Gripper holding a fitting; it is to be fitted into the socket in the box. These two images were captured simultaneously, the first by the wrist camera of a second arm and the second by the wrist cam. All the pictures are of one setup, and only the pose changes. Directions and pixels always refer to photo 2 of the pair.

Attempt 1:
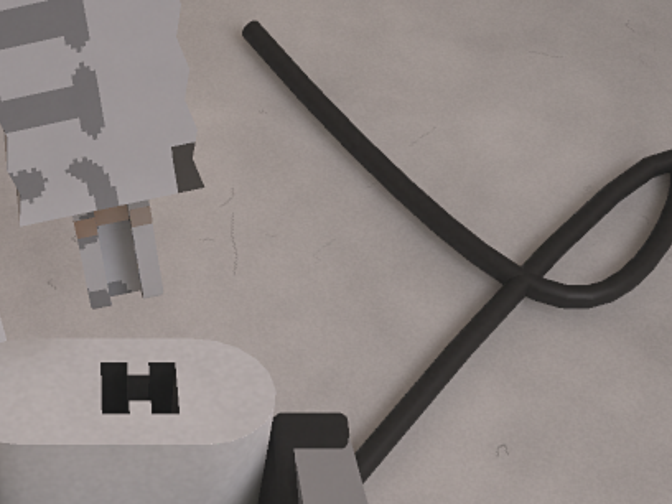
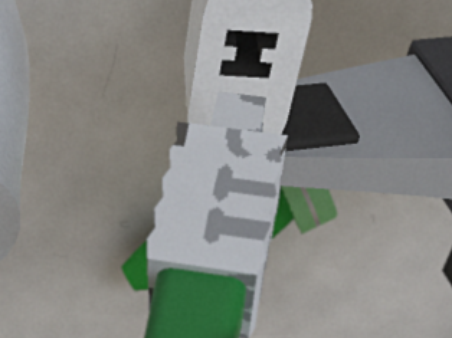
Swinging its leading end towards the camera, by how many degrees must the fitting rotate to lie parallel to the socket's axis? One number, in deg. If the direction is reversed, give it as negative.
-7

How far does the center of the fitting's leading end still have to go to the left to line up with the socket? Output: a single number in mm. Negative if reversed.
-2.1

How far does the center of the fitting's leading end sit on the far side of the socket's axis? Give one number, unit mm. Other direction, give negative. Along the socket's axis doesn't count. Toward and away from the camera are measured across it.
1.3

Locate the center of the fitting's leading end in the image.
(240, 111)

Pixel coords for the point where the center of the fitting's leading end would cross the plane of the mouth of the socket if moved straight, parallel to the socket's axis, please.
(235, 65)

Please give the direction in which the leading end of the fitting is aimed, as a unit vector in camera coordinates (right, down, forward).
[0.22, -0.86, 0.46]

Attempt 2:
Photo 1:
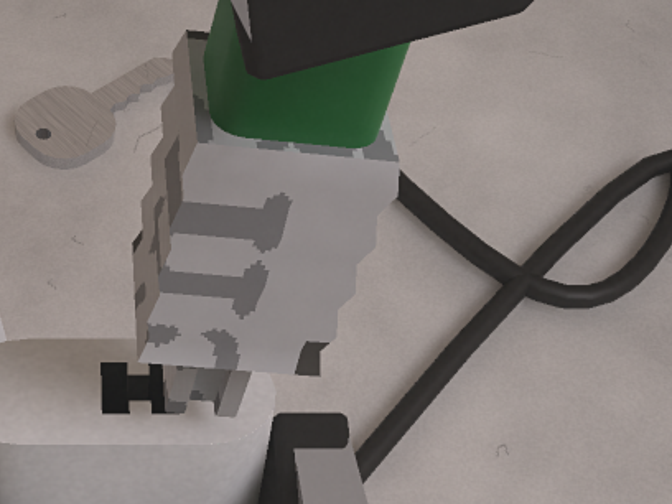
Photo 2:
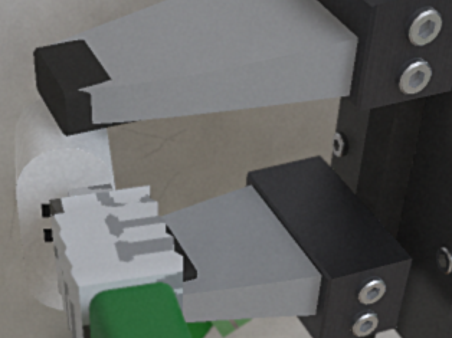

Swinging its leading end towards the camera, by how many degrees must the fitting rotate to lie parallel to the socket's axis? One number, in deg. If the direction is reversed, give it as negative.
7

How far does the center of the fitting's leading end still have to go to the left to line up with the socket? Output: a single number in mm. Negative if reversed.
4.0

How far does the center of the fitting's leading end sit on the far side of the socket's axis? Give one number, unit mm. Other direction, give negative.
-5.2

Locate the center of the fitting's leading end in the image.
(90, 205)

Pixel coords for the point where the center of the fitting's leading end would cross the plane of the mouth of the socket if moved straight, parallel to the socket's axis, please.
(88, 192)

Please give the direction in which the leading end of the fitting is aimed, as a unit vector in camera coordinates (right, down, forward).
[-0.18, -0.63, 0.76]
